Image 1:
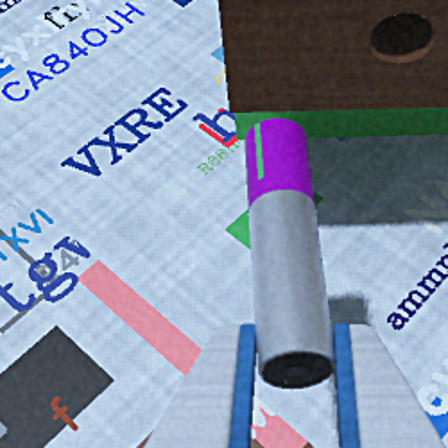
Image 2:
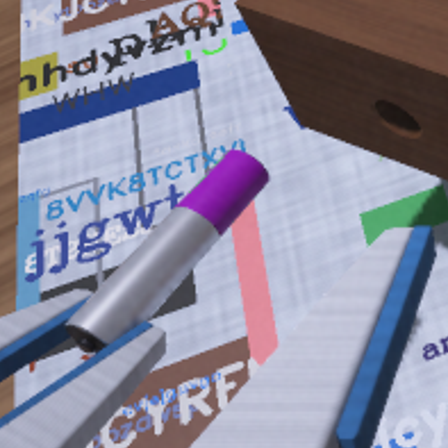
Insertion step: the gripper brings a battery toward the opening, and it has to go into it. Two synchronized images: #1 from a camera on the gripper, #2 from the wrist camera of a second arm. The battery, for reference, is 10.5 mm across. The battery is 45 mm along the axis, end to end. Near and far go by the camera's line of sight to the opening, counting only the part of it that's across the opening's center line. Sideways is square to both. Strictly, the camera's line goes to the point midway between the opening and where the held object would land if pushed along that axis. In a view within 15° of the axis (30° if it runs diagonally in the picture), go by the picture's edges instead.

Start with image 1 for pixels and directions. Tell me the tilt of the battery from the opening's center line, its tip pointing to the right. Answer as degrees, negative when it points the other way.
-3
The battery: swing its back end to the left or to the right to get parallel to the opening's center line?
Left
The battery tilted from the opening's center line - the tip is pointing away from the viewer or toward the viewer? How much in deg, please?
6 degrees away
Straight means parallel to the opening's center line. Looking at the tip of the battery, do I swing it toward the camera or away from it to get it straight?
Toward
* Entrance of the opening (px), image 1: (402, 39)
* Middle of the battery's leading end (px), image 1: (275, 139)
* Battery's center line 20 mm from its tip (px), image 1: (284, 231)
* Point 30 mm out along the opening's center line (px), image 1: (422, 170)
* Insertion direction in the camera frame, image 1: [-0.03, -0.81, 0.58]
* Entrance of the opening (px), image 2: (396, 119)
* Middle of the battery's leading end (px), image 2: (249, 165)
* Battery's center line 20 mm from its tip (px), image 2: (182, 239)
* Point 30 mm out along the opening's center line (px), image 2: (309, 233)
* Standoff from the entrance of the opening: 2.1 cm
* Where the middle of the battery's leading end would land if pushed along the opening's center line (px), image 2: (310, 93)
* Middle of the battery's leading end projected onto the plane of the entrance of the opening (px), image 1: (273, 51)
